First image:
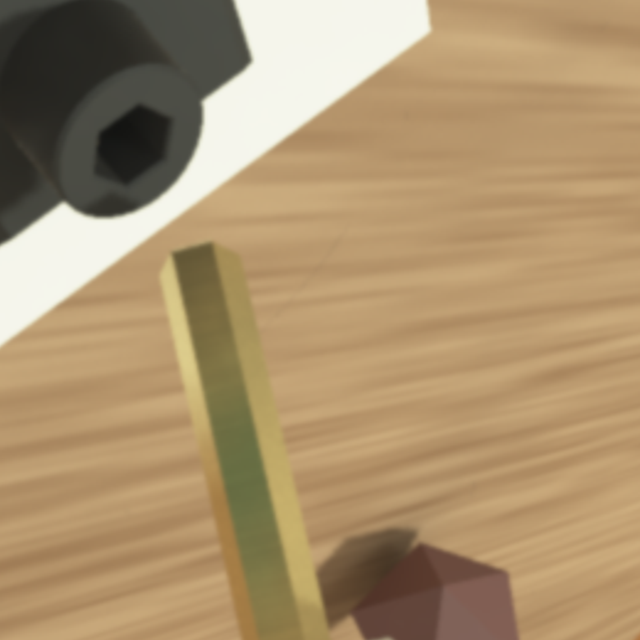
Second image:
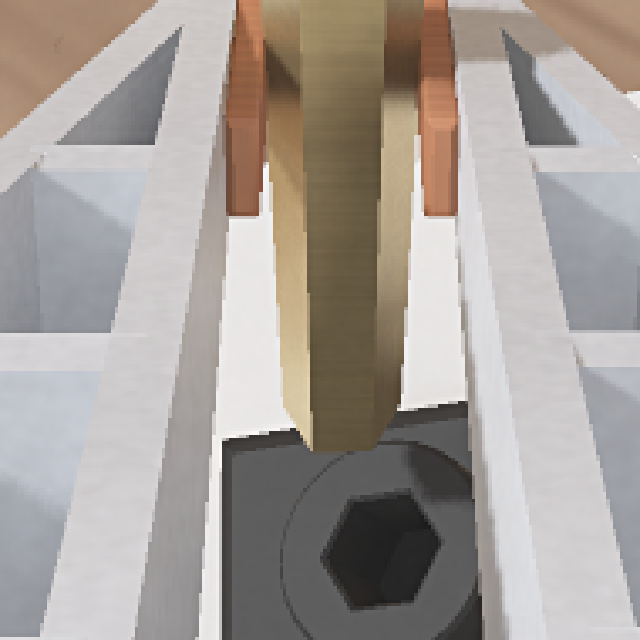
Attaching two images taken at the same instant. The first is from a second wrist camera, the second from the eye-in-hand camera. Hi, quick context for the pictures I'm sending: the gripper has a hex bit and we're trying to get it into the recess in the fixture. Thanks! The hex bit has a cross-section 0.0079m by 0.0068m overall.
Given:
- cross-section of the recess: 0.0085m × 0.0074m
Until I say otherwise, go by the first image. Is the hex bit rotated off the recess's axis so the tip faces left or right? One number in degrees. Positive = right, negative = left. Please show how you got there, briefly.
Tip at (199, 260)
30 mm back along its center line: (267, 560)
If it were straight, that would be at (388, 490)
The difference has a component of 138.5 px left
At about 11.13 px/mm, that's 138.5 / 11.13 = 12.4 mm
Its back end leans asin(12.4 / 30) = 24° that way, so its tip points right
Answer: +24

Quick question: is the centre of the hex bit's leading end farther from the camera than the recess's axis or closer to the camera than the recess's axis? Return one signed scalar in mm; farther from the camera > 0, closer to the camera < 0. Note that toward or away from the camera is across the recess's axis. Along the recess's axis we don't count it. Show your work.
The first image: tip at (199, 260), recess at (133, 148)
The second image: tip at (341, 407), recess at (381, 549)
Let g be the gap along the axis, d the offset away from the first image's camera, and s the offset to the right in the first image
s ≈ -1.9 mm
In the first image it looks 10.7 mm out along the axis: 0.77 g + 0.64 d + 0.01 s = 10.7
In the second image it looks -6.9 mm across the axis (down is positive): -0.72 d + 0.69 s = -6.9
Solving: g = 7.5 mm, d = 7.8 mm
Answer: +7.8
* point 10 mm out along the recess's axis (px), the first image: (195, 223)
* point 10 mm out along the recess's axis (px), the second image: (320, 515)
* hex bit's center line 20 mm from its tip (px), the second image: (342, 274)
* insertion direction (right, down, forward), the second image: [0.33, 0.36, 0.87]
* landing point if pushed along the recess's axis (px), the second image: (385, 437)
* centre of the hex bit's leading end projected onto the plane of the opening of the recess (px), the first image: (154, 207)
